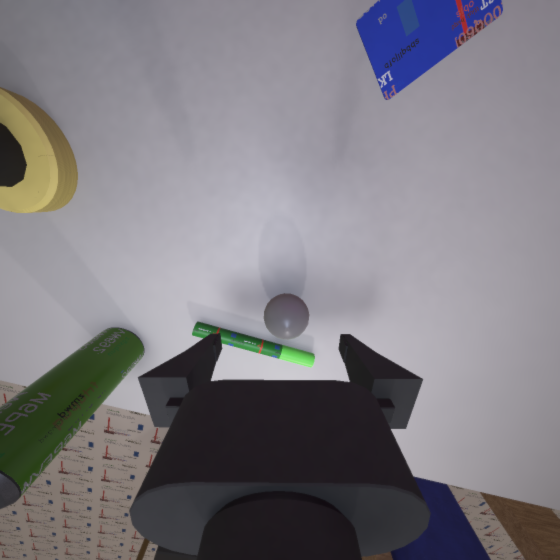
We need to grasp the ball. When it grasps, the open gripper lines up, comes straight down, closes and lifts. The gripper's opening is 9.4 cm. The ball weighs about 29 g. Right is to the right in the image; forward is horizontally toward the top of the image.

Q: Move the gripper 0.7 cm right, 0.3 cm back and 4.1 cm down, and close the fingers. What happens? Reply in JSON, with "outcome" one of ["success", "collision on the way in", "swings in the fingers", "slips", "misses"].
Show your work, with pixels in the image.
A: Open fingertips: (239, 316) and (334, 317)
Their height above the table: 2.4 cm
Way in: clear.
The fingers overlap it by 2.1 cm from their tips.
Width at the pads: 4.4 cm
Once gripped, the pads press on it about 10° from head-on.
Weight: about 29 g
Center of mass: (286, 316), 0.0 cm horizontally from the middle of where it's gripped
The pads can hold that.
Answer: {"outcome": "success"}

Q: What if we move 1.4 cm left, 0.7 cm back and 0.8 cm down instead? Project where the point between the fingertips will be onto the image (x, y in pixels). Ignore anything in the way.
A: (264, 341)

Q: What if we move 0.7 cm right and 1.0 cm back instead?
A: (288, 351)

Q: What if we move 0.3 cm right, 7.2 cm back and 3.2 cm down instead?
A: (282, 376)

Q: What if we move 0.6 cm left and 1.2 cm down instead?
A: (273, 331)

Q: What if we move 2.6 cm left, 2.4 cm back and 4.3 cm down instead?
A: (255, 332)

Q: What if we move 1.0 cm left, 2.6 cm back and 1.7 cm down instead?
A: (270, 352)

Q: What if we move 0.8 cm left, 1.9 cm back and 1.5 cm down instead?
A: (271, 347)

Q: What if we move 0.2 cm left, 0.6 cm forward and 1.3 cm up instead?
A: (277, 346)
